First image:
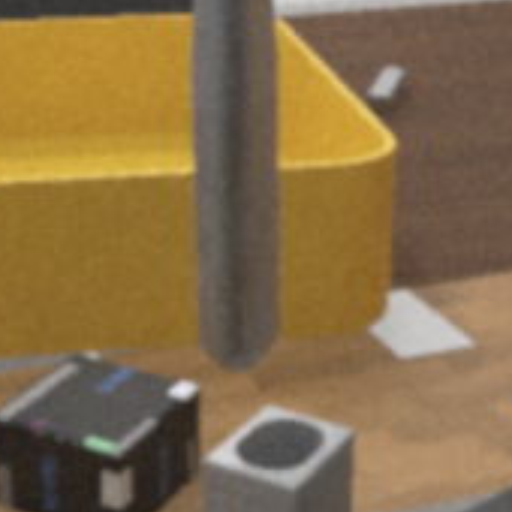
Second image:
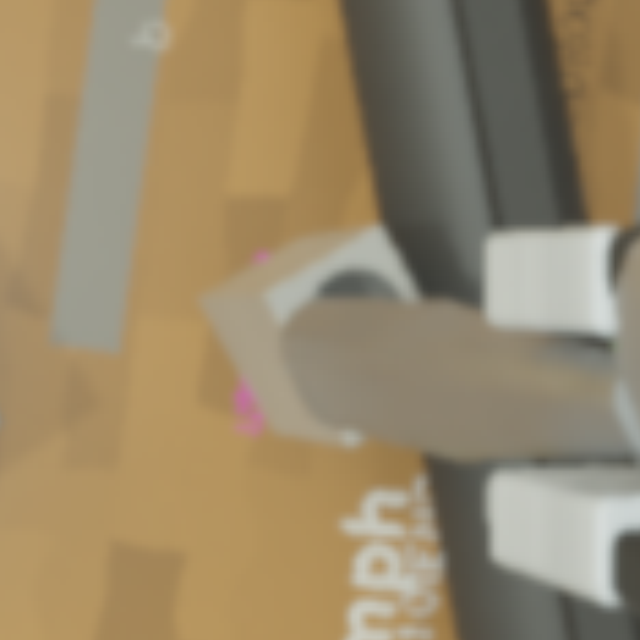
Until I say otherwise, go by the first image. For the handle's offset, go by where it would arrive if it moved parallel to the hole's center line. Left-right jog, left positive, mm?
-6.4 mm

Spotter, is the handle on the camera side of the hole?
No

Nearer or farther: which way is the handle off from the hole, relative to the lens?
Farther

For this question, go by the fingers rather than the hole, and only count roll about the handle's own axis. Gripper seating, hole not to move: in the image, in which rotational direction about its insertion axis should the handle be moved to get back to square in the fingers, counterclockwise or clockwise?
Clockwise
